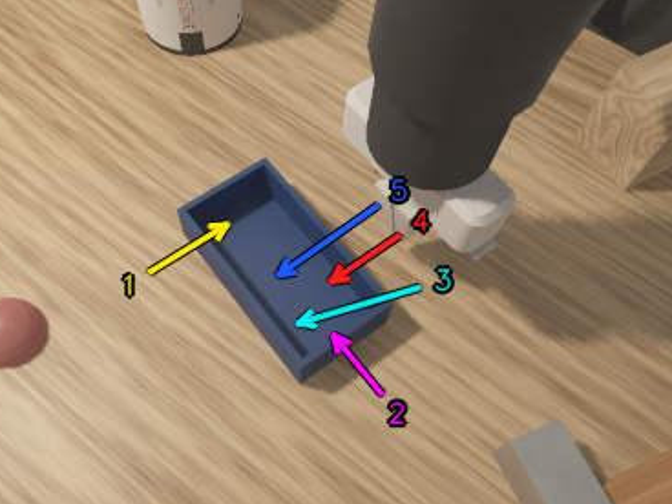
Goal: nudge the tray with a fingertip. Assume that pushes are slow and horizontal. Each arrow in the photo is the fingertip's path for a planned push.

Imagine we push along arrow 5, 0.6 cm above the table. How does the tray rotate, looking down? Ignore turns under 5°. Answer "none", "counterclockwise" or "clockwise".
none
